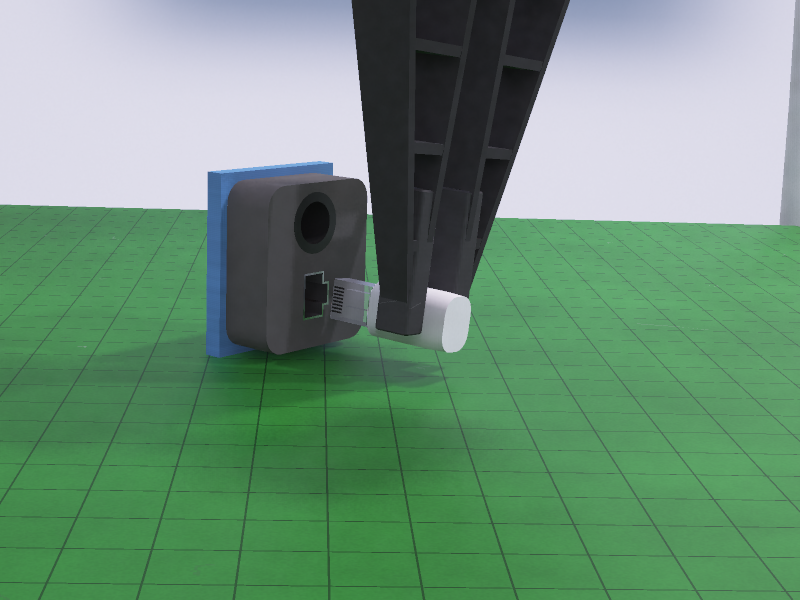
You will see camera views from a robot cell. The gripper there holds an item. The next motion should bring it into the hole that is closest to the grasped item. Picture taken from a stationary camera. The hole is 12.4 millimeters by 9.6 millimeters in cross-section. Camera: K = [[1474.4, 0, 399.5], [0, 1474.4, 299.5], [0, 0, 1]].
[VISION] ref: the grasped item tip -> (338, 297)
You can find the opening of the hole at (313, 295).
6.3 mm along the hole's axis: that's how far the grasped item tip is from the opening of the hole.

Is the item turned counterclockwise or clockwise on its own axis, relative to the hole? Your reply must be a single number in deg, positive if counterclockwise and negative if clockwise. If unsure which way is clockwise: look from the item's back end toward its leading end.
-6

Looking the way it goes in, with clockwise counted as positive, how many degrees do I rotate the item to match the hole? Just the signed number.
-6

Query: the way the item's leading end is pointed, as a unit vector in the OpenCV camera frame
[-0.83, -0.18, 0.53]

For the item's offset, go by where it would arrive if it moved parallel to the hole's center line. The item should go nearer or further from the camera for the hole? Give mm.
Nearer, 3.7 mm.

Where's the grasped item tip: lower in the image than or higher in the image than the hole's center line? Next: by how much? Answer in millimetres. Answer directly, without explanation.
0.8 mm higher

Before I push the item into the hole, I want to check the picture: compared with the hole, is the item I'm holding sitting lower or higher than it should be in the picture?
higher

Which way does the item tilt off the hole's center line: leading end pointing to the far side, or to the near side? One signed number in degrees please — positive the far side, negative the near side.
-6

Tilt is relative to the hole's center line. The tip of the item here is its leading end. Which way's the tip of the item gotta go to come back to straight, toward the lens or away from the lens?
Away

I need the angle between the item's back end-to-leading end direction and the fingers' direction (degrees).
90

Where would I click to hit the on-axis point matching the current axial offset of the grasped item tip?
(329, 298)

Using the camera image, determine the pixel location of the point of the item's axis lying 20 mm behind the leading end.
(395, 310)

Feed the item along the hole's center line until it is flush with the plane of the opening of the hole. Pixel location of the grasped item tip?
(322, 294)
